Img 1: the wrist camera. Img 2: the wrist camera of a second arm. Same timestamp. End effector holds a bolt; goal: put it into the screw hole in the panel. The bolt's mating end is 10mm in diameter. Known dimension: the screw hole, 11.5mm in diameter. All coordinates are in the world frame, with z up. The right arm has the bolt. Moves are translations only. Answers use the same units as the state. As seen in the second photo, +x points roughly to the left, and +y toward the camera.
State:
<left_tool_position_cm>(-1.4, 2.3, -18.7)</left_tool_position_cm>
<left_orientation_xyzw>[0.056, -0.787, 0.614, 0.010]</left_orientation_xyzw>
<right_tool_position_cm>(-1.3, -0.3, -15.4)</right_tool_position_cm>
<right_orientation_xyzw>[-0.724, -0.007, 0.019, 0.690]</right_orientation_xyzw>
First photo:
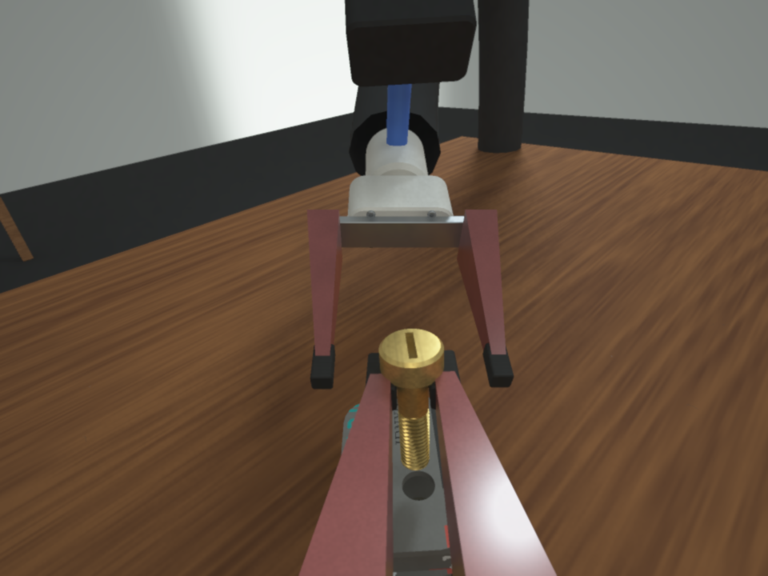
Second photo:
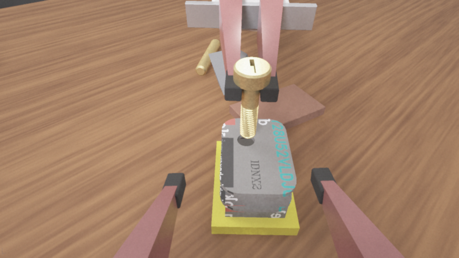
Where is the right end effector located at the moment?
(-1.3, -0.3, -15.4)
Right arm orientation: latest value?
[-0.724, -0.007, 0.019, 0.690]
